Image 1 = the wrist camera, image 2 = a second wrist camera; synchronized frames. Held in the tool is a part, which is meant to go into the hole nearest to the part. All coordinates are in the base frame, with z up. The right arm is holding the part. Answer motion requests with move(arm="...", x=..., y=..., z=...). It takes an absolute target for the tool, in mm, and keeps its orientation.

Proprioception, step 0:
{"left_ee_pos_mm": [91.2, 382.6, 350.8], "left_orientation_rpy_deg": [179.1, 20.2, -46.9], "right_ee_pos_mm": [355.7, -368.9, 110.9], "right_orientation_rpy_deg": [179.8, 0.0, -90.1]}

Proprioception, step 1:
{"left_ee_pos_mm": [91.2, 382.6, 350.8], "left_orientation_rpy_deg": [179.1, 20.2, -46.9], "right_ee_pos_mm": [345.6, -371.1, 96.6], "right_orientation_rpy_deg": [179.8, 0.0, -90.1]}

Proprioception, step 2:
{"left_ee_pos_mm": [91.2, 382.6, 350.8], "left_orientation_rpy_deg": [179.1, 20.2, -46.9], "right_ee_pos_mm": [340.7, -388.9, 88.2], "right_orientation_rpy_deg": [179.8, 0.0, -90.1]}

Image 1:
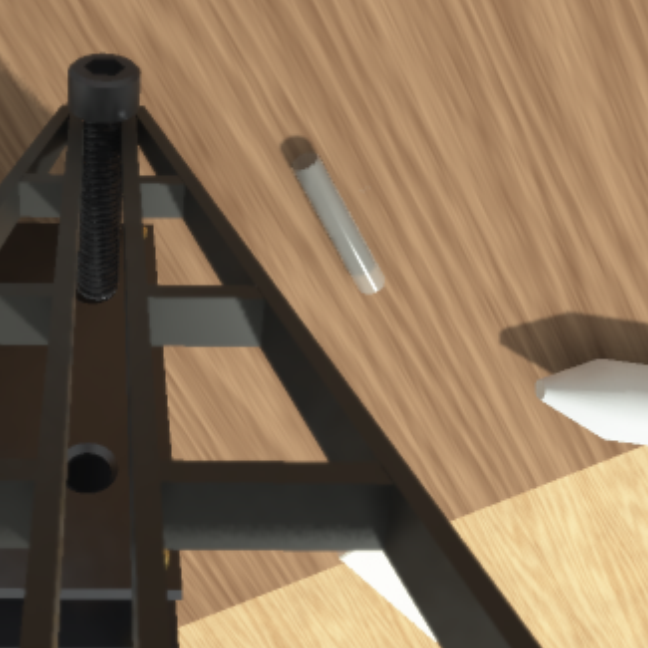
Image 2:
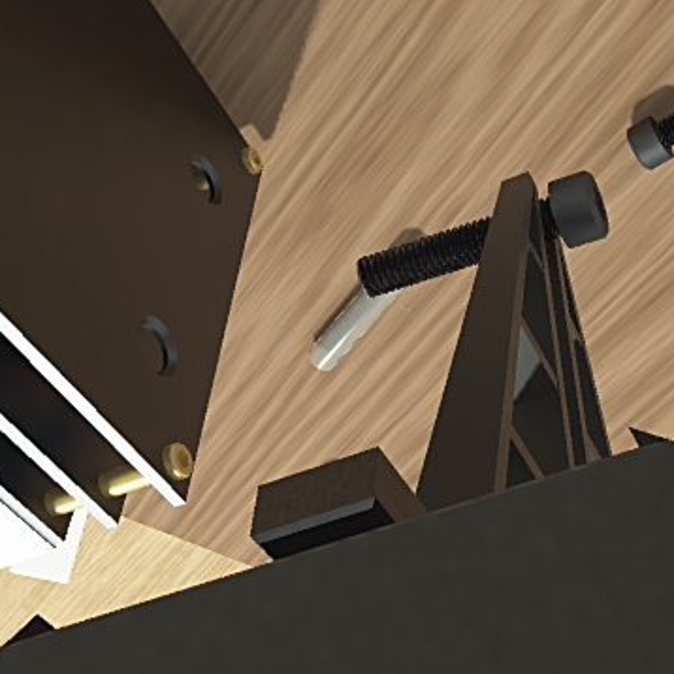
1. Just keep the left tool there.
move(arm="left", x=91.2, y=382.6, z=350.8)

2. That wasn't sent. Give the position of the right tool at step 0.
[355.7, -368.9, 110.9]

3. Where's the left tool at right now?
[91.2, 382.6, 350.8]
